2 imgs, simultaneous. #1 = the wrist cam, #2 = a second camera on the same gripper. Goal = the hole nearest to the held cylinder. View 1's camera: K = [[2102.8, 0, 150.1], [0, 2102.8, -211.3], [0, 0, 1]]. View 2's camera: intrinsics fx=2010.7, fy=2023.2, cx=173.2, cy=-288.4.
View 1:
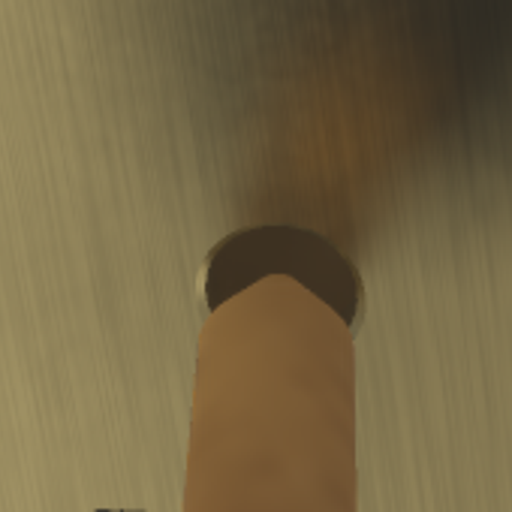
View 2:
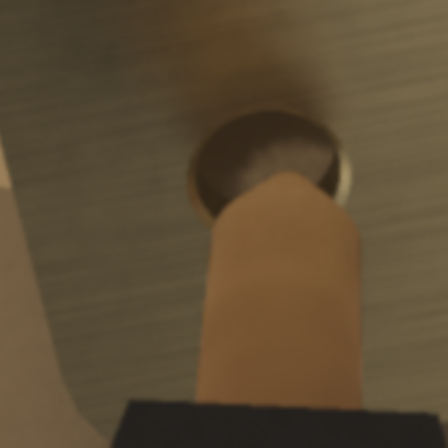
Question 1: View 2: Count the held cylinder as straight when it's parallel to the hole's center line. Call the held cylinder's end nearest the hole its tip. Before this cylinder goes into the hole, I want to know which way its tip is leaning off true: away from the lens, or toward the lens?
Toward the lens

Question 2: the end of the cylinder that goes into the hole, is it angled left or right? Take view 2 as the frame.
right

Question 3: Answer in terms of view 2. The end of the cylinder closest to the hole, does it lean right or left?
It leans right.

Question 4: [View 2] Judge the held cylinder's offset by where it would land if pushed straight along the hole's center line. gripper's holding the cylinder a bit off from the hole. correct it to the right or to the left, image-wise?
to the left

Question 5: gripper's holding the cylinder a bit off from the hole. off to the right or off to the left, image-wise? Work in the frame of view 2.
to the right

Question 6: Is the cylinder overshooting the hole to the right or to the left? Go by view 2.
right
